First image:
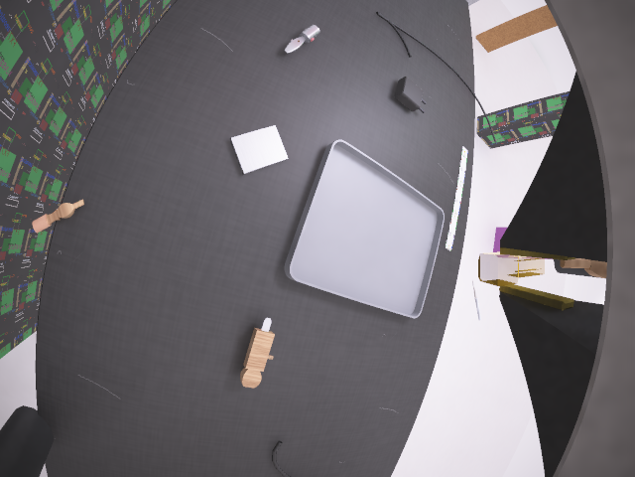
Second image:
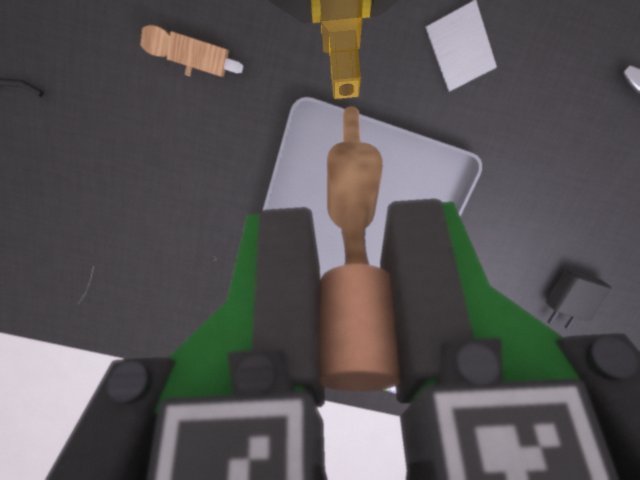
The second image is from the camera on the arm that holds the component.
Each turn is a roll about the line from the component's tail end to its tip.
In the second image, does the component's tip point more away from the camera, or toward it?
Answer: Away

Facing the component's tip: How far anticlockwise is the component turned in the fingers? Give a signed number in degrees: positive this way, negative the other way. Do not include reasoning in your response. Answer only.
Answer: 3

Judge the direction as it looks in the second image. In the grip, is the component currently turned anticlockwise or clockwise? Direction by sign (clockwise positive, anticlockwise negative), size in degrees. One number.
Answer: 3
